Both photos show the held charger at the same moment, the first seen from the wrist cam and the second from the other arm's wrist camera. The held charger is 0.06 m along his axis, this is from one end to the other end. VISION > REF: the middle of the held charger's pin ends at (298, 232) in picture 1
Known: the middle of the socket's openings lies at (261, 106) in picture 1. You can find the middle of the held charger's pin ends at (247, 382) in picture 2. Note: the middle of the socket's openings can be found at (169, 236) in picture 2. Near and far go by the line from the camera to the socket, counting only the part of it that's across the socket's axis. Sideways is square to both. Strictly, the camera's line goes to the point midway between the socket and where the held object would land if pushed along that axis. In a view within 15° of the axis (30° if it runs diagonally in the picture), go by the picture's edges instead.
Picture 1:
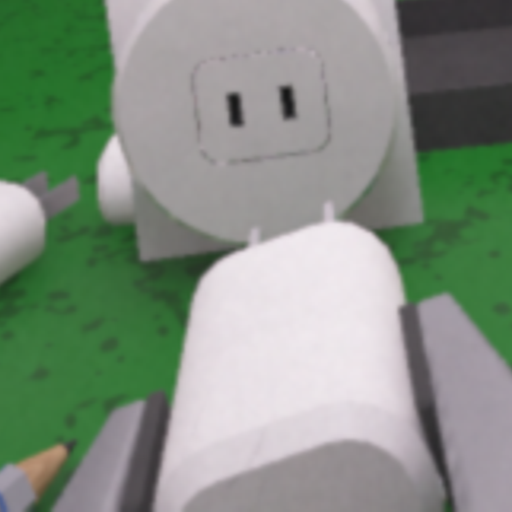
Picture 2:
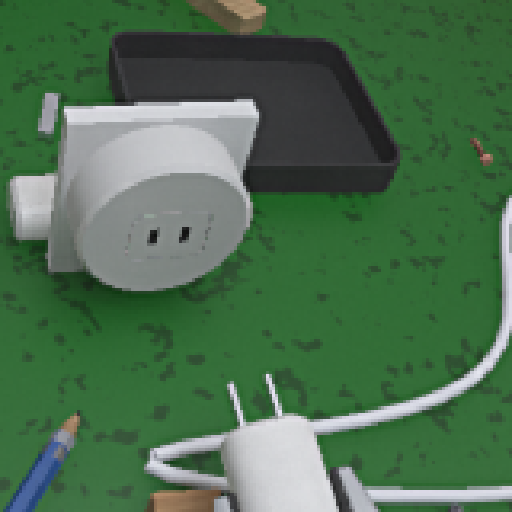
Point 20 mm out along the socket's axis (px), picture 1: (258, 140)
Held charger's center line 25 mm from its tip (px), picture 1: (297, 324)
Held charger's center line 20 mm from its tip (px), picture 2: (264, 434)
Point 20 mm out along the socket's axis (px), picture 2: (182, 276)
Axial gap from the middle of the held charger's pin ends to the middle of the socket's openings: 70.9 mm
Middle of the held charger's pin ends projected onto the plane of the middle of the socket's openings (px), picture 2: (193, 226)
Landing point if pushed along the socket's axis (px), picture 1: (296, 83)
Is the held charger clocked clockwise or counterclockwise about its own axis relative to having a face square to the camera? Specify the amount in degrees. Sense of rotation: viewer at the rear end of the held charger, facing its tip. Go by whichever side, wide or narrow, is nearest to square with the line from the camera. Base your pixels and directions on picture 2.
Unclear from this view: probably between 31 degrees clockwise and 1 degree counterclockwise. I'd look again from closer, or from another side.
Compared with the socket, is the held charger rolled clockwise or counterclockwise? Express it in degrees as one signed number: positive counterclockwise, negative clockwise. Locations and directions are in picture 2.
12
